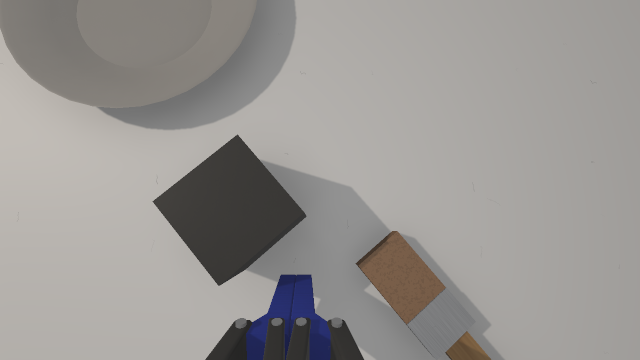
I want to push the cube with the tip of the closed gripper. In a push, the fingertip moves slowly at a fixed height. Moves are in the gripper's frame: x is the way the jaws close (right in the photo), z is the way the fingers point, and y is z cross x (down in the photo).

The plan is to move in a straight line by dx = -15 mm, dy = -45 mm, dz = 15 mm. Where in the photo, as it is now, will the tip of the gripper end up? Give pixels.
(273, 211)

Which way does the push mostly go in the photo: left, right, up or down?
up

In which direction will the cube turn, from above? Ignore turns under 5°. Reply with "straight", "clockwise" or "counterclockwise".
counterclockwise
